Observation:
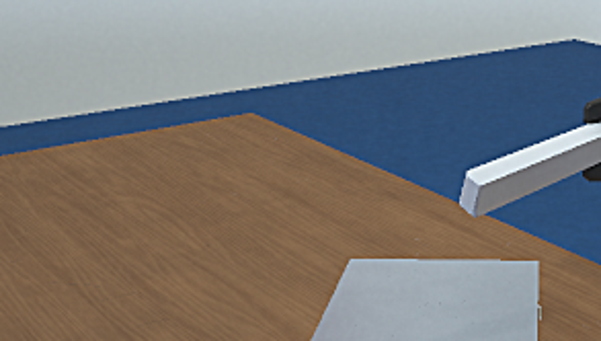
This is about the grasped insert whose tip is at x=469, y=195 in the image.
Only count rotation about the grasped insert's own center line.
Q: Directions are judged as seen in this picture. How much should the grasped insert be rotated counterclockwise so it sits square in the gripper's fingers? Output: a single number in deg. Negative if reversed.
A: 22
